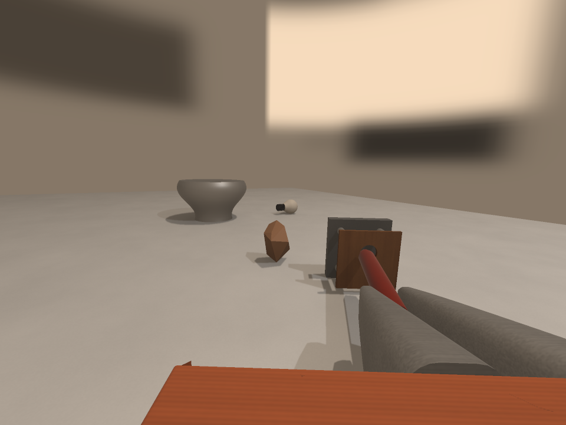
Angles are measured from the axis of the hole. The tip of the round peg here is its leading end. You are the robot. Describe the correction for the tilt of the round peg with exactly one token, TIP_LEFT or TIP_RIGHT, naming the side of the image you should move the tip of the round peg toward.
TIP_LEFT
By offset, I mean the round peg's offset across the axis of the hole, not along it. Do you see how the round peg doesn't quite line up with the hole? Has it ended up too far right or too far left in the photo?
It's ended up too far left.
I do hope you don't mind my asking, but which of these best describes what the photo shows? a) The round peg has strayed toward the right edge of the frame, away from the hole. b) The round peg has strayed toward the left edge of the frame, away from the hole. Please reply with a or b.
b
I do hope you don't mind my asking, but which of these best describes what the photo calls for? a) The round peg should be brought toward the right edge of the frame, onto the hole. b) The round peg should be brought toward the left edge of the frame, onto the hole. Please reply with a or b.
a
